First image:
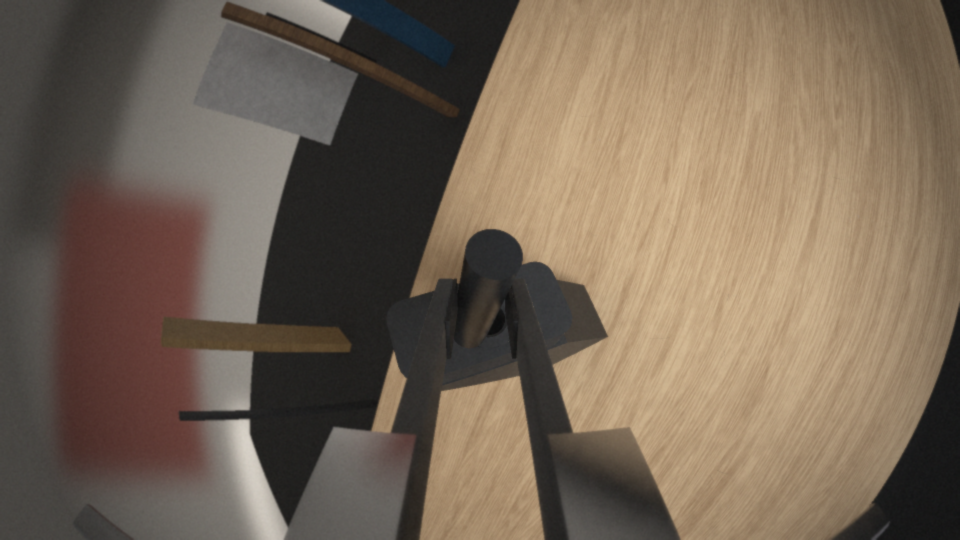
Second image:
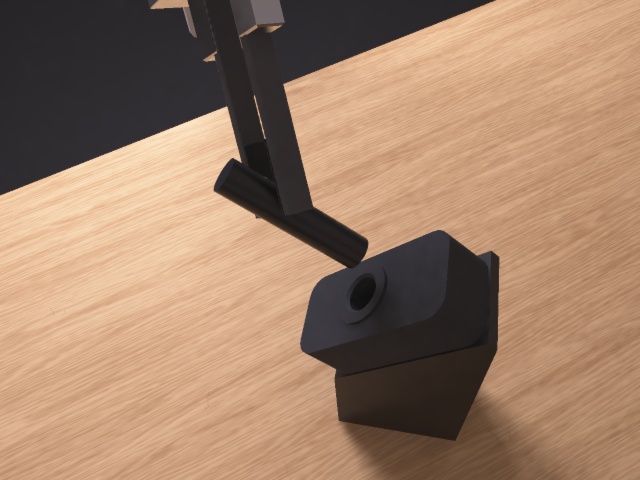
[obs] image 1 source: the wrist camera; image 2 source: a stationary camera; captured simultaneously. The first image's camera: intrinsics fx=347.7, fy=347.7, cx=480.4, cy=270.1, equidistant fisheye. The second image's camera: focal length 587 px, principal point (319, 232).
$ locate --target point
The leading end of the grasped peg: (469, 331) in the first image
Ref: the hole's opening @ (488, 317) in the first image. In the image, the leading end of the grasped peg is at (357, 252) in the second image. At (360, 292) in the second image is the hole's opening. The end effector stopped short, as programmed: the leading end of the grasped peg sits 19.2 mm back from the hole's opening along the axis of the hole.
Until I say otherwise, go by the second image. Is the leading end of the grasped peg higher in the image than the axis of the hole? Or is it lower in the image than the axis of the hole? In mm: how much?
Higher, 16.9 mm
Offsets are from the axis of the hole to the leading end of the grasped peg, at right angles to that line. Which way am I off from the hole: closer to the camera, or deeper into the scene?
Closer to the camera.
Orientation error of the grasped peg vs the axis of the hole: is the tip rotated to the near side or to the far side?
Near side
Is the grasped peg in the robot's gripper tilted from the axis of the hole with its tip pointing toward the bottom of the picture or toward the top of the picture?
Up
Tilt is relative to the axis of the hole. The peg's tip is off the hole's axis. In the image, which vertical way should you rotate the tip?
Down
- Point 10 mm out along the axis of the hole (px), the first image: (489, 312)
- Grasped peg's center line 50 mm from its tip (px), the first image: (481, 293)
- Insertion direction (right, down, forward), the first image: [-0.03, 0.45, 0.89]
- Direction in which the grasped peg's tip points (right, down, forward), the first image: [-0.13, 0.46, 0.88]
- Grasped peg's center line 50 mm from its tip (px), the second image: (278, 207)
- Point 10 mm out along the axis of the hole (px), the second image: (347, 284)
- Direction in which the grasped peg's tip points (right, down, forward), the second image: [0.80, 0.47, 0.38]
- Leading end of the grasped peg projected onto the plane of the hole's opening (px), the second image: (382, 269)
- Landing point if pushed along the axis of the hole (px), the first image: (469, 340)
